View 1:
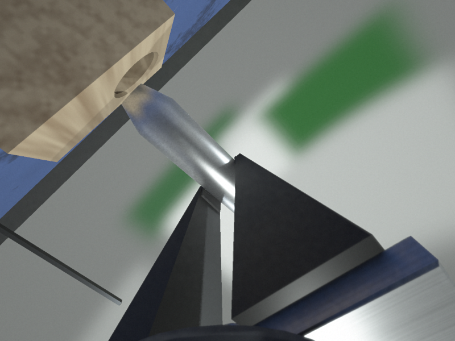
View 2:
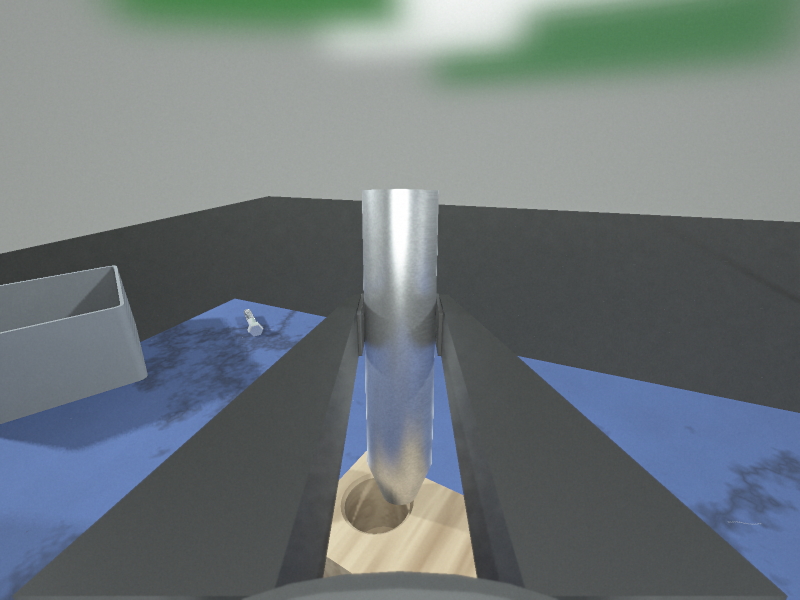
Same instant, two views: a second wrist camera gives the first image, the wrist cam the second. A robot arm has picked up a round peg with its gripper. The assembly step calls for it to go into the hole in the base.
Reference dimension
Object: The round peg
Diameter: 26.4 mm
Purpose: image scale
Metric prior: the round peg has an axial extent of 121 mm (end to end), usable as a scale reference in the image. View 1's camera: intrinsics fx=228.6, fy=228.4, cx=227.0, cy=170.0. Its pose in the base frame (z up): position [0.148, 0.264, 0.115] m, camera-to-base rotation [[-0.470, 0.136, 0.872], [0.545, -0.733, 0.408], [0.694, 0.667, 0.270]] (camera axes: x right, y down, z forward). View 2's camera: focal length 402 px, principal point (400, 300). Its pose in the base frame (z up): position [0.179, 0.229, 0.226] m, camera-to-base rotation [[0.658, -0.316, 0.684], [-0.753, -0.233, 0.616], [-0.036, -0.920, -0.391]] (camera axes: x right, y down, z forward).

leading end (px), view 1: (131, 93)
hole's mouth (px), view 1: (136, 75)
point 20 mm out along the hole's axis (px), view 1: (167, 105)
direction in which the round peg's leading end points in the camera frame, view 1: [-0.66, -0.62, -0.43]
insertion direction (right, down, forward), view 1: [-0.69, -0.67, -0.27]
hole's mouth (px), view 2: (377, 500)
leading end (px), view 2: (399, 492)
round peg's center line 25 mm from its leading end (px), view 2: (399, 438)
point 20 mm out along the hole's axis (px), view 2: (374, 464)
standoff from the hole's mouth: 2.9 mm
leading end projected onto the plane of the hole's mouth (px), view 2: (399, 497)
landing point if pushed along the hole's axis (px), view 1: (126, 89)
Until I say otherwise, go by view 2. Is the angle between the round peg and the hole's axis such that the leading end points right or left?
left
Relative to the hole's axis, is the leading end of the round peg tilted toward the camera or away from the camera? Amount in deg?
9.1 degrees toward
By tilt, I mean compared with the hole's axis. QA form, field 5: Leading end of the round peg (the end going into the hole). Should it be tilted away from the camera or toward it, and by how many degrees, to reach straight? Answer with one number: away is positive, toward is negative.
9.1°
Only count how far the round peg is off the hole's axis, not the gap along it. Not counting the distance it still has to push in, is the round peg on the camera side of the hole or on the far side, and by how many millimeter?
On the far side, 0.8 mm.
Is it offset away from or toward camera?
Away
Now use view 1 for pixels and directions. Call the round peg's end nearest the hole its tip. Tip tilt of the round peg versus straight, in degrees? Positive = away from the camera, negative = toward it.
-9.5°
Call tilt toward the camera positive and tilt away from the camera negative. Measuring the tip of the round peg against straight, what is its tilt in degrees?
+9.5°
